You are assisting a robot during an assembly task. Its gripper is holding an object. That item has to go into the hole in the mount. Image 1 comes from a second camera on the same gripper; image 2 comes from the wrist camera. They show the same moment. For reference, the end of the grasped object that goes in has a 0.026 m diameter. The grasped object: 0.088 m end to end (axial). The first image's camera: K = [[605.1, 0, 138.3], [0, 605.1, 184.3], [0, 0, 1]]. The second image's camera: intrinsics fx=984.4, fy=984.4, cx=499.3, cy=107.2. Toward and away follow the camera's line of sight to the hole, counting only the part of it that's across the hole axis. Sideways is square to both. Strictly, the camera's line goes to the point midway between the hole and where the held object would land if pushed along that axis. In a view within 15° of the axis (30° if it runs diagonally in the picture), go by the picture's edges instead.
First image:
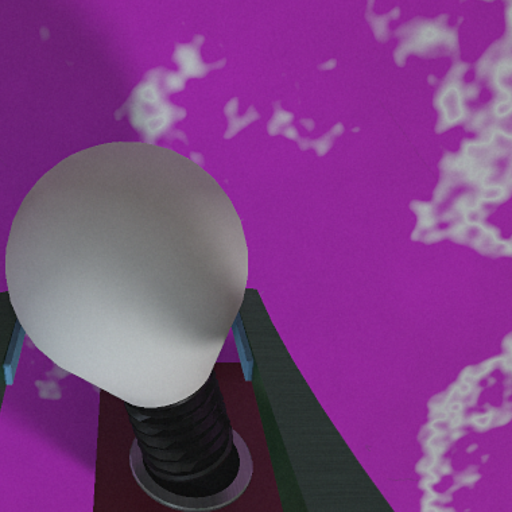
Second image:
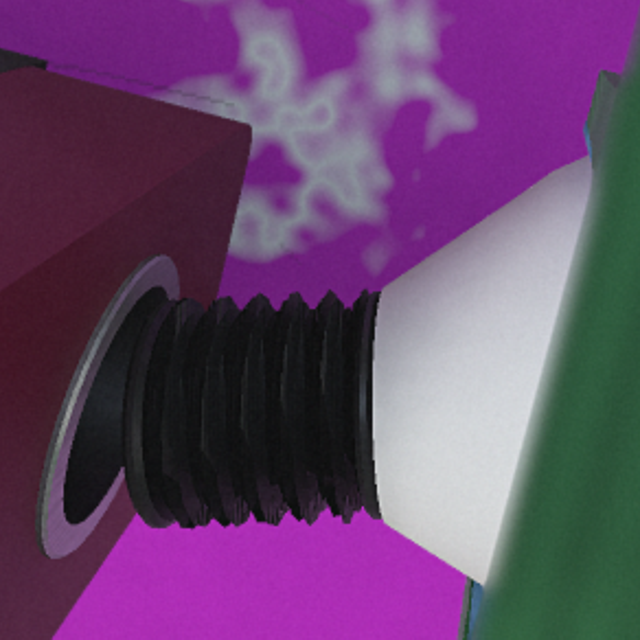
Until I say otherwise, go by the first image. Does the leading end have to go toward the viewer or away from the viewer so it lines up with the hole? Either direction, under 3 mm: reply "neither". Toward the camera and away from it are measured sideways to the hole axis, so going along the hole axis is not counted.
neither
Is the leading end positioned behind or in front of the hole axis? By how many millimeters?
In front, 2 mm
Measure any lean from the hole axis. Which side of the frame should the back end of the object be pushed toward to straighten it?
Right
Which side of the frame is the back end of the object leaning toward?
Left
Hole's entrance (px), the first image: (190, 455)
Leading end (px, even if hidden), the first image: (188, 446)
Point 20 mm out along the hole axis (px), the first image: (194, 399)
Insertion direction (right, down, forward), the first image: [-0.02, 0.92, 0.38]
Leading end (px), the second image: (160, 410)
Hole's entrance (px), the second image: (121, 401)
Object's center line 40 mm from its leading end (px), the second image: (509, 396)
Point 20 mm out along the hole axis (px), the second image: (288, 444)
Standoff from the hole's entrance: 5 mm
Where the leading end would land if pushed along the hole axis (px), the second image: (117, 399)
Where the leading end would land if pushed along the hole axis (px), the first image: (188, 460)
